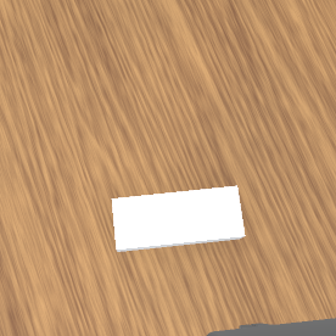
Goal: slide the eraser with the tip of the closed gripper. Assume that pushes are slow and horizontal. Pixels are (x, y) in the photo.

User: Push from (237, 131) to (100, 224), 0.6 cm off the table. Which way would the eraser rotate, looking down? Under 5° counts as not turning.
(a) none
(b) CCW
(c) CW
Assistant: b
